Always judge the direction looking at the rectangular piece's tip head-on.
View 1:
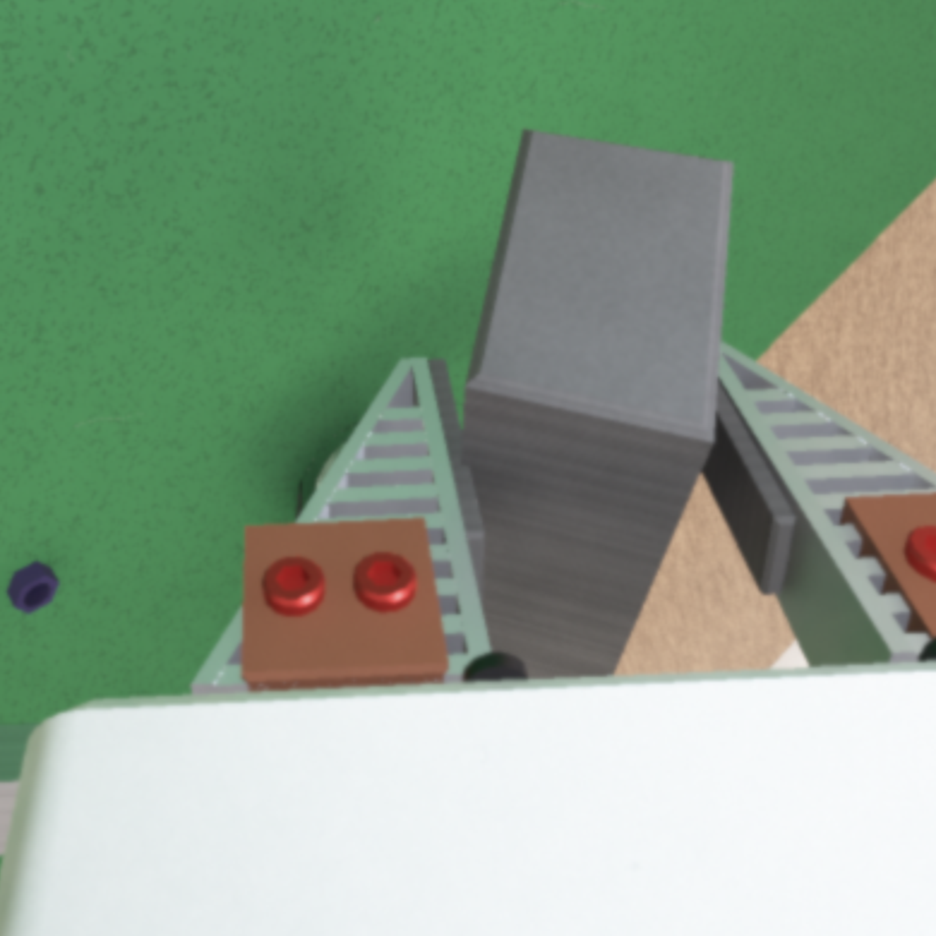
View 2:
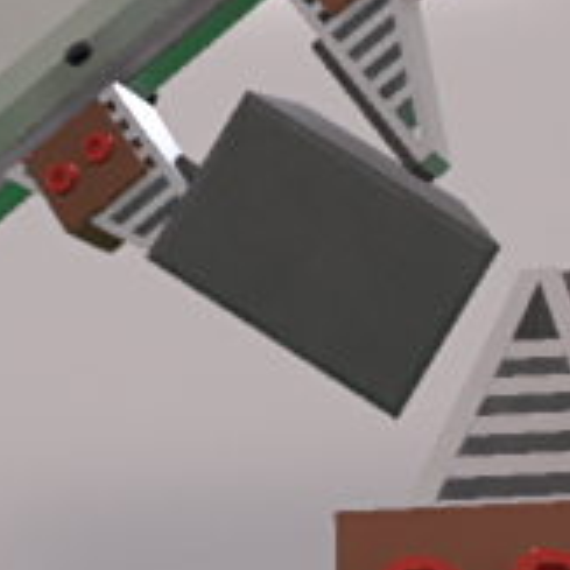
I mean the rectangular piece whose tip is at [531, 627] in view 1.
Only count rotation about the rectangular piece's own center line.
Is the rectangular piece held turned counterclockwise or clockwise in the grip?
counterclockwise

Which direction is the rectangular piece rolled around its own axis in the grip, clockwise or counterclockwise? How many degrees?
19° counterclockwise

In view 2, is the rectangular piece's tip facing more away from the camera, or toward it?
toward
